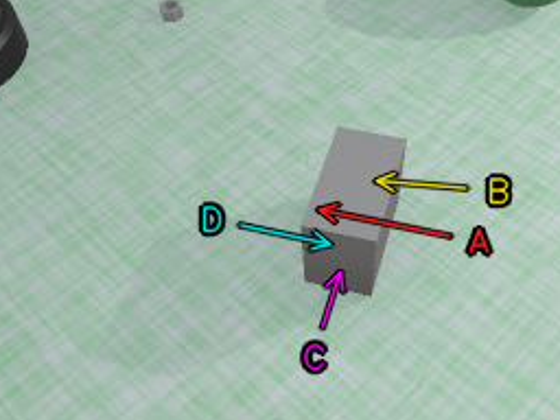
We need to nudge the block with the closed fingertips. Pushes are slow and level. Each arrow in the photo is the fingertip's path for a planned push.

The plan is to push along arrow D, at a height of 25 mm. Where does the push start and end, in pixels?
From (240, 225) to (329, 244)

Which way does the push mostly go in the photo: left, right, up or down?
right

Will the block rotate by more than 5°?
Yes.
